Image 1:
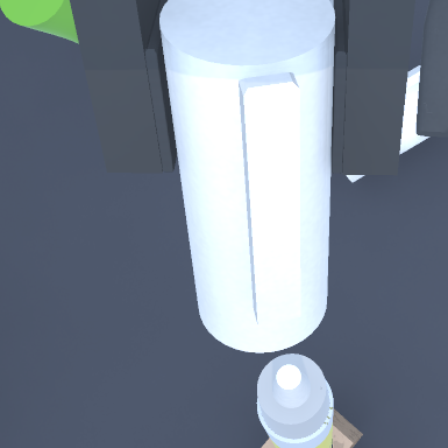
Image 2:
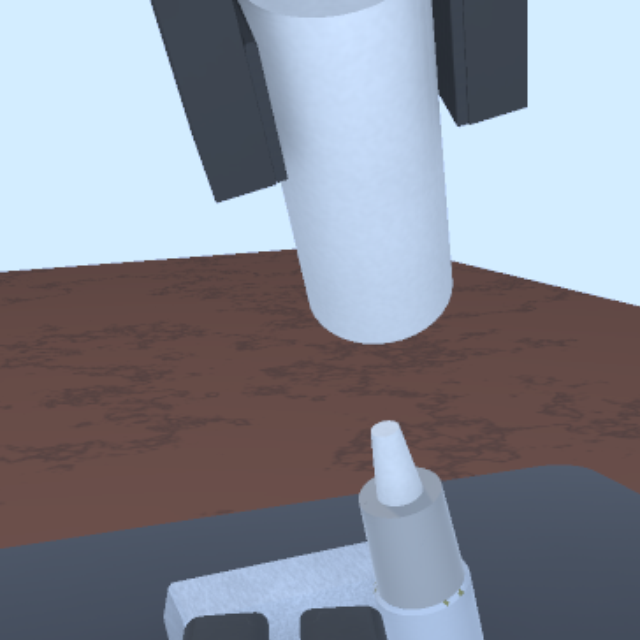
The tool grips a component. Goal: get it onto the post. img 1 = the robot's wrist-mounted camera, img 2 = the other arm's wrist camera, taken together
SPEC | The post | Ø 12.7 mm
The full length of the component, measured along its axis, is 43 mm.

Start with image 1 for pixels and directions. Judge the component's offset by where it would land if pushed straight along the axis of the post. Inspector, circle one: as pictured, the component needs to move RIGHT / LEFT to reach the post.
Right
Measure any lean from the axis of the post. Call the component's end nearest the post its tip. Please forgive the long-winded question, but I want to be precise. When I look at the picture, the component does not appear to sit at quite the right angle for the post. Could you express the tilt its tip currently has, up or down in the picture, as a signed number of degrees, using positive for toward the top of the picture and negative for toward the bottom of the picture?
-24°
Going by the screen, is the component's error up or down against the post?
The error is up on the screen.
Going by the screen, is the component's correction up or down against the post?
The correction is down on the screen.
